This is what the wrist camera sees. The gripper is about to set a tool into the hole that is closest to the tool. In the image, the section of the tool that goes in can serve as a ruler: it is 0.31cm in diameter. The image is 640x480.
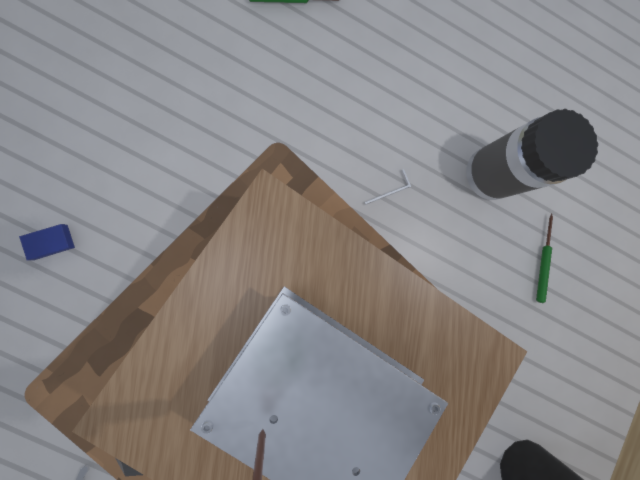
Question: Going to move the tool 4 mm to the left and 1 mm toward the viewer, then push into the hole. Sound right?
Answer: Not yet. That move goes the wrong way. Tilt the tool's tail end 5° away from the viewer, pivoting on its tip. Shift the tool 4 mm to the right and 1 mm toward the viewer. Then guide it straight in.
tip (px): (262,429)
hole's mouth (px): (273,419)
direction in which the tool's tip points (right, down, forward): [-0.14, 0.13, 0.98]

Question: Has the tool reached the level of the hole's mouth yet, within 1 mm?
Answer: no
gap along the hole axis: 6 mm
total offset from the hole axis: 4 mm
